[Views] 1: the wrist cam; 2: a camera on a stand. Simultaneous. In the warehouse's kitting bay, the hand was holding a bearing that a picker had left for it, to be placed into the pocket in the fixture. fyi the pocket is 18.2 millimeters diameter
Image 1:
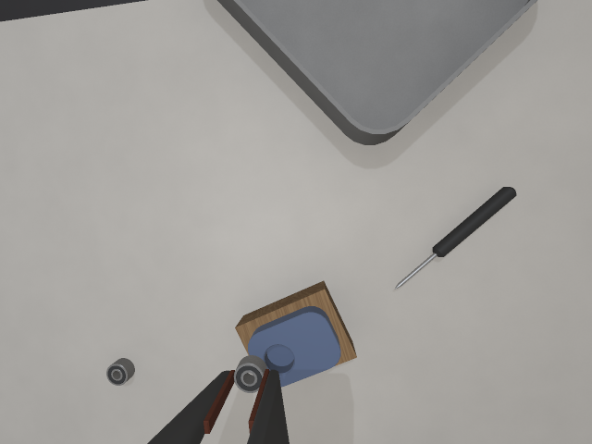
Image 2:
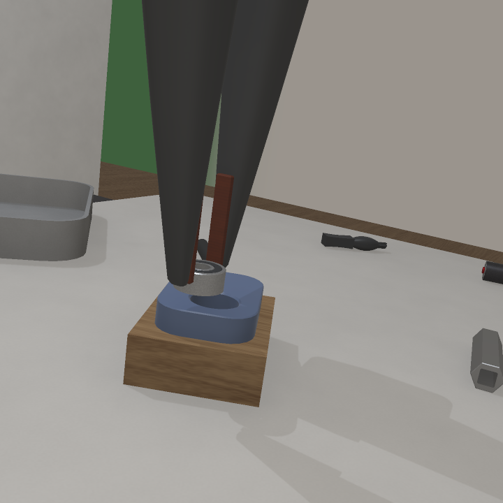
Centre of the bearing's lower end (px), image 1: [252, 369]
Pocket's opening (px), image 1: [279, 359]
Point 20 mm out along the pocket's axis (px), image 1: [273, 383]
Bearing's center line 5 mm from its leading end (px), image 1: [250, 375]
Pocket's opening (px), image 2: [214, 299]
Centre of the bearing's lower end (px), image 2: [198, 287]
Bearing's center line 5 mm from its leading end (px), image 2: [200, 273]
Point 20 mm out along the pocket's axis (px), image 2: [221, 247]
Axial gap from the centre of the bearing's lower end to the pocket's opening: 8 mm
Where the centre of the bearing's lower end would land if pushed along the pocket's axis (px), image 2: [195, 309]
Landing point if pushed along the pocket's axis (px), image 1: [256, 360]

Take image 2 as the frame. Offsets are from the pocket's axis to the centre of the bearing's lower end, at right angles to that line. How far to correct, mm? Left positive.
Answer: -6 mm

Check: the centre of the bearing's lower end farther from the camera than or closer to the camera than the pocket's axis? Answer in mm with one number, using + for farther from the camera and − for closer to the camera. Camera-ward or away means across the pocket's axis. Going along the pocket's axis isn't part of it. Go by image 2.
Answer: -13

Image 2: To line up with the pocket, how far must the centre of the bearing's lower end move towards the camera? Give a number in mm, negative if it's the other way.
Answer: -13

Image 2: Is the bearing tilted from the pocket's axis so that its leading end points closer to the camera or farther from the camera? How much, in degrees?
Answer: 0°

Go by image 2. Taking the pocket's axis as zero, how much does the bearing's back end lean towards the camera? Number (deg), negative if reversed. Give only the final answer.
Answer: 0
